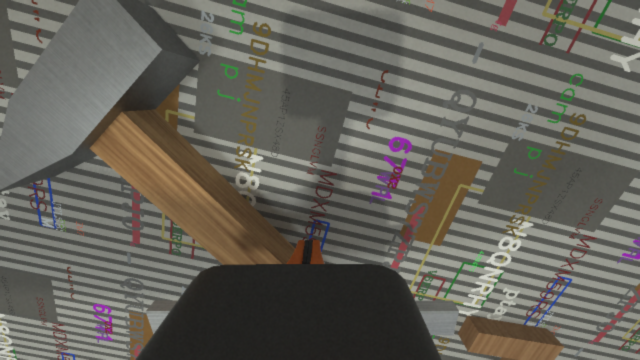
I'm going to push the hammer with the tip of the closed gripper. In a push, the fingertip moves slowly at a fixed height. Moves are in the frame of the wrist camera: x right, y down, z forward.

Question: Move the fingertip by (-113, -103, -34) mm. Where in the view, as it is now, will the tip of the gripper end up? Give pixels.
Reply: (62, 42)

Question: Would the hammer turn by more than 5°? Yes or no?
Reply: Yes
